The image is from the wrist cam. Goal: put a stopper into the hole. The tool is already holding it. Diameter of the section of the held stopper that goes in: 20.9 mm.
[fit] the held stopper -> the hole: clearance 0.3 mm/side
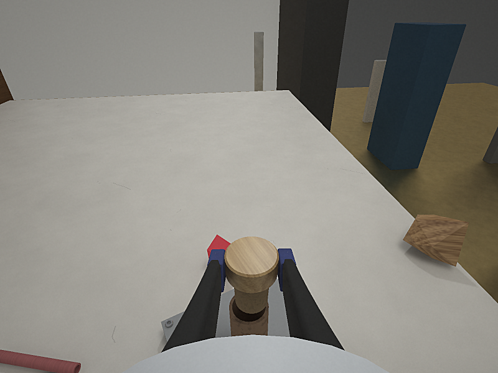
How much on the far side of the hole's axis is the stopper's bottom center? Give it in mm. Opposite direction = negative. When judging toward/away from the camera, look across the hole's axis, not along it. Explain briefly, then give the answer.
Bottom at [251, 298], hole at [248, 306]
Gap along the axis ≈ 11.2 mm
Pushed straight in, it lands at [251, 310]
Its miss has a component of 4.0 px towards the camera
Scale that way ≈ 1.4 px/mm
Offset = 4.0 / 1.4 = 2.9 mm
Answer: -2.9

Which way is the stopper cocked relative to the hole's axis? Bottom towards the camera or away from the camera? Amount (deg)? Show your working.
If it were straight, the stopper would be seen about 37° from end-on
It's seen about 35° from end-on
Its top leans 37 - 35 = 2° towards the camera, so its bottom points away from the camera
Answer: away, 2°
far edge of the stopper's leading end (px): [251, 285]
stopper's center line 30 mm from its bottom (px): [251, 265]
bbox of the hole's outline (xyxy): [232, 292, 265, 321]
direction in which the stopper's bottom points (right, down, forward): [0.00, 0.84, 0.55]
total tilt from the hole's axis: 2°
